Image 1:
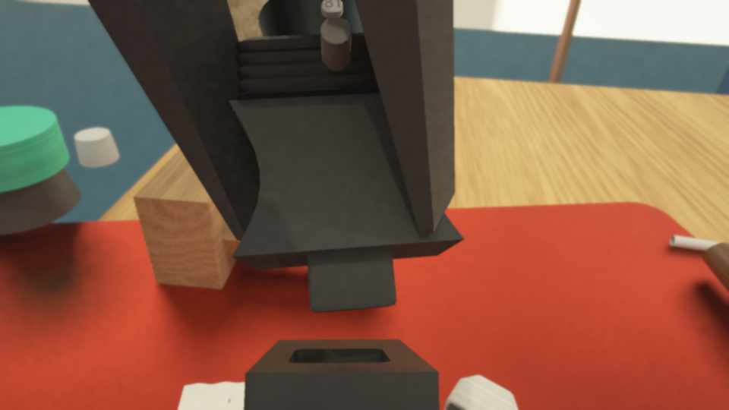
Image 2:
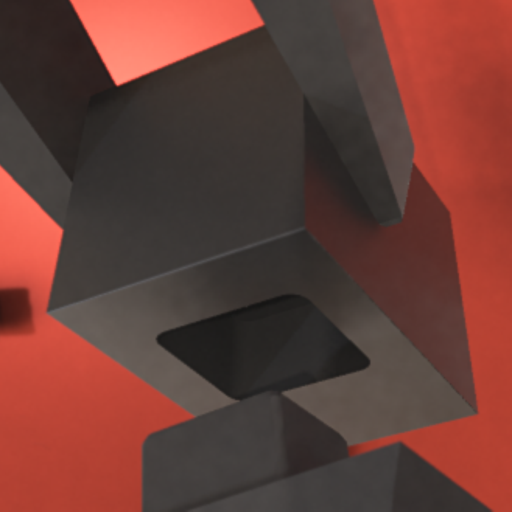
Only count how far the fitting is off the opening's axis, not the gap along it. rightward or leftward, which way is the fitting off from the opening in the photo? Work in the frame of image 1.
rightward

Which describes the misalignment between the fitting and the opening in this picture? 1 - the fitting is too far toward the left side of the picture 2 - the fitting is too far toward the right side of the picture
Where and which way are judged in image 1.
2

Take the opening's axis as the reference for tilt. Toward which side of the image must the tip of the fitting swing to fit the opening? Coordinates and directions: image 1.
Left

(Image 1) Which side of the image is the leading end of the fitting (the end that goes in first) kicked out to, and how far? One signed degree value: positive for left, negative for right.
-5°

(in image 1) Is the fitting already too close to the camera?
No

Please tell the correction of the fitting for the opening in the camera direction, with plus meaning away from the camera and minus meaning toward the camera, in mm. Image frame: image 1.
-0.9 mm

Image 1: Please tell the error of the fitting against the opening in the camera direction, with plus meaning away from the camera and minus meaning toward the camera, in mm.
+0.9 mm

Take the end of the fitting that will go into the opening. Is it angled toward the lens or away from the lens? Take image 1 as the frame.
Toward the lens

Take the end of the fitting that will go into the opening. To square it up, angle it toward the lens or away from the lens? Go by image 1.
Away from the lens

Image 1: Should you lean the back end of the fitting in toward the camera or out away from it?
toward
